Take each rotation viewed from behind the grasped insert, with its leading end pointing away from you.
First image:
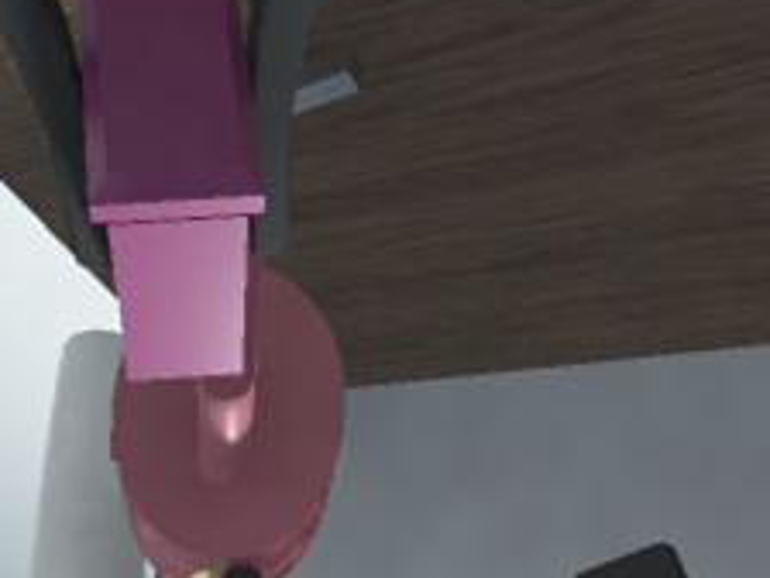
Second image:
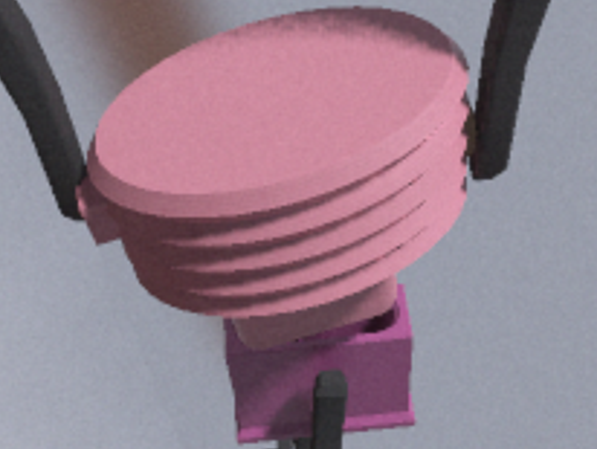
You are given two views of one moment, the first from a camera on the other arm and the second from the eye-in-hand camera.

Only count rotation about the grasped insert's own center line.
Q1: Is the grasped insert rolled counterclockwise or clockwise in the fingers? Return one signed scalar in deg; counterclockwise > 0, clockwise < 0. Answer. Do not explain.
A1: 9
